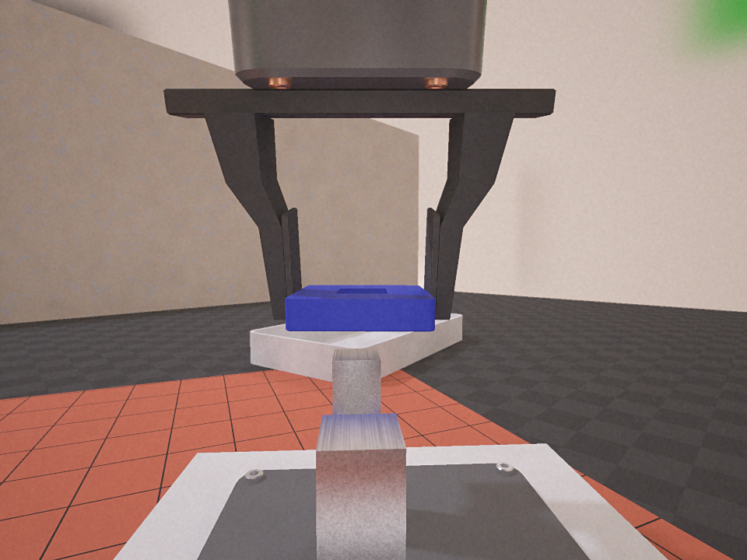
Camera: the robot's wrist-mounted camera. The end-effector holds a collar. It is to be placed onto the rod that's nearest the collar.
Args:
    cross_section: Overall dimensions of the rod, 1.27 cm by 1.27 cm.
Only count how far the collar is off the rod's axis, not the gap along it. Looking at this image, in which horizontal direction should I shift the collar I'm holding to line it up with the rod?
To the left.
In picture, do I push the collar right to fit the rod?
No
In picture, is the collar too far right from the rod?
Yes
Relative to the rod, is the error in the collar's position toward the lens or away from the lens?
Away from the lens
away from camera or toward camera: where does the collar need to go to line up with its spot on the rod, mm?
toward camera, 9.1 mm
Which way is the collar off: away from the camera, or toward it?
away
